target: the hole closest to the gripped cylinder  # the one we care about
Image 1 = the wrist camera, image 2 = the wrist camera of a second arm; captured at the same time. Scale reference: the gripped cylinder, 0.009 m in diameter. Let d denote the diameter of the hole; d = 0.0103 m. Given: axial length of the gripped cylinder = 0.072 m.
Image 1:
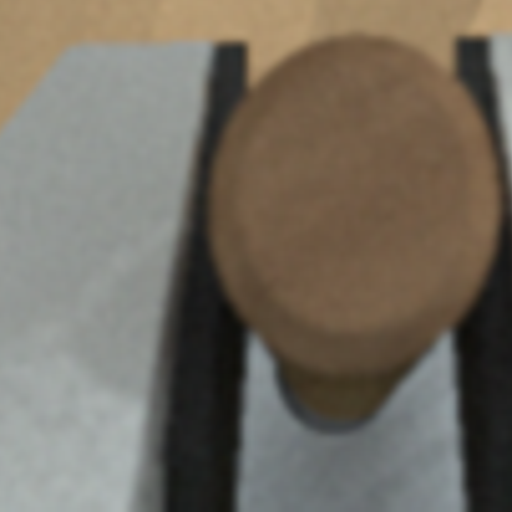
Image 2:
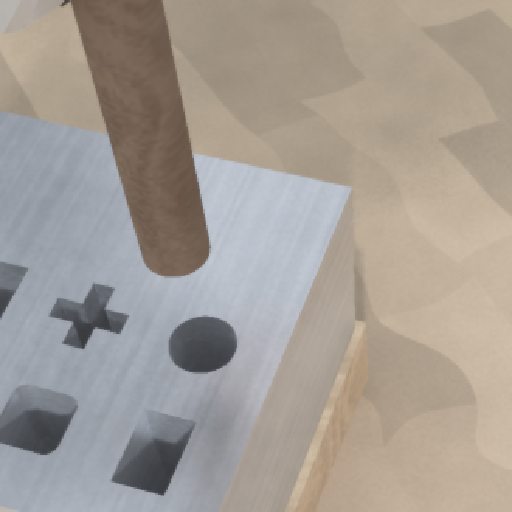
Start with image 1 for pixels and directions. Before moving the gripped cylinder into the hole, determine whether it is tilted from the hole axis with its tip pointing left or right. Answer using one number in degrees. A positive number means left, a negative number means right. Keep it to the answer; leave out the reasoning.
0.4
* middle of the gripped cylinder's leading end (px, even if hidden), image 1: (345, 338)
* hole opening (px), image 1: (336, 354)
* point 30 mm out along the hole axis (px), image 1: (333, 327)
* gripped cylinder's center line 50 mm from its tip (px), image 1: (350, 262)
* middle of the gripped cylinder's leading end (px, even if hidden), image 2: (177, 254)
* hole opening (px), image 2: (202, 344)
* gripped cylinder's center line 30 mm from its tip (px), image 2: (135, 77)
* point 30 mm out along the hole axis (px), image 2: (172, 205)
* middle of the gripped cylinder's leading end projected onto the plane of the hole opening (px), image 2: (198, 346)
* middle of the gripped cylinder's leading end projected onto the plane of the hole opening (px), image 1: (346, 355)
